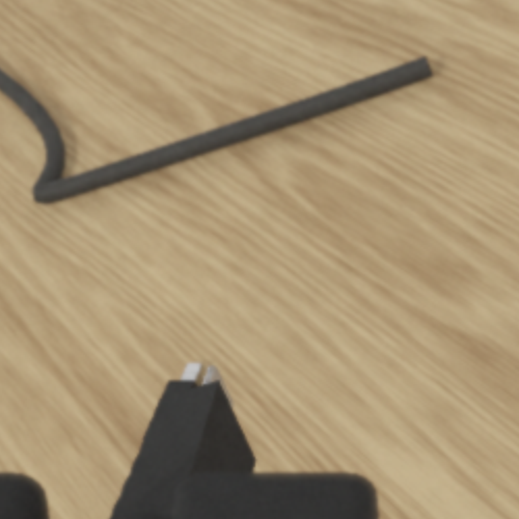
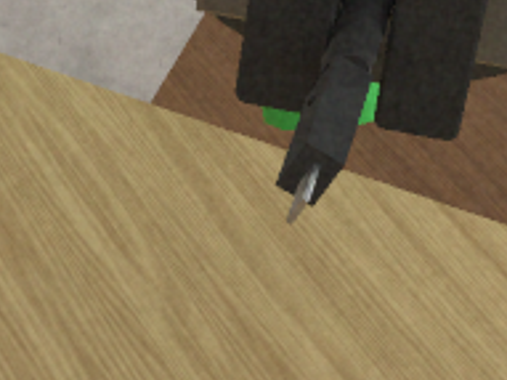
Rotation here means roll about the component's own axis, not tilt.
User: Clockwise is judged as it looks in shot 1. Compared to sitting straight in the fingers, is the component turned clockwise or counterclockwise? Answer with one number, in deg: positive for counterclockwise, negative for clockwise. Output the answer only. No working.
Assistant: +21.3
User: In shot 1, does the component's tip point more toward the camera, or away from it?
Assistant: Away
